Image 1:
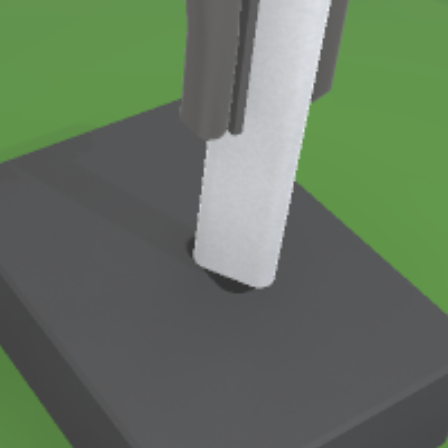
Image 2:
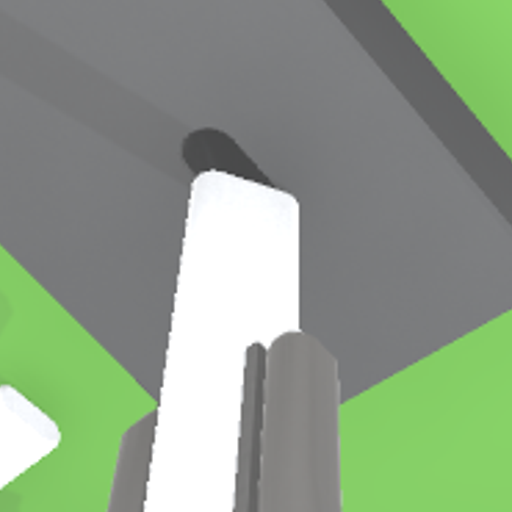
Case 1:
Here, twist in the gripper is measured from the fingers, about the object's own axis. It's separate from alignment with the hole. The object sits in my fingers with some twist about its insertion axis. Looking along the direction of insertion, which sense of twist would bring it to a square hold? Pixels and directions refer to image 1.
Clockwise
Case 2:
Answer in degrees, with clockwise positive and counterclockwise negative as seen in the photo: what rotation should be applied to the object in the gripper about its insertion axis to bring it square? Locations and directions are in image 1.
+31°
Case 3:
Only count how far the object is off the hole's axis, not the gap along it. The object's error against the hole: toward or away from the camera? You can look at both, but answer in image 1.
Toward
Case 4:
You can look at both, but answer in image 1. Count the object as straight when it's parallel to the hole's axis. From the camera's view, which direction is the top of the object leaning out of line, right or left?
Right
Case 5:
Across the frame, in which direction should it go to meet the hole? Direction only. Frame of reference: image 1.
left
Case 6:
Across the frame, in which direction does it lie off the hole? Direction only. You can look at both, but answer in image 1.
right
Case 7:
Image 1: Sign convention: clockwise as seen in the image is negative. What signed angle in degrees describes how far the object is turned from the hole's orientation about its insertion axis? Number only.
31
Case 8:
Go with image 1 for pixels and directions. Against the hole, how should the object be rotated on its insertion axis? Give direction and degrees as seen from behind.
Clockwise 31°
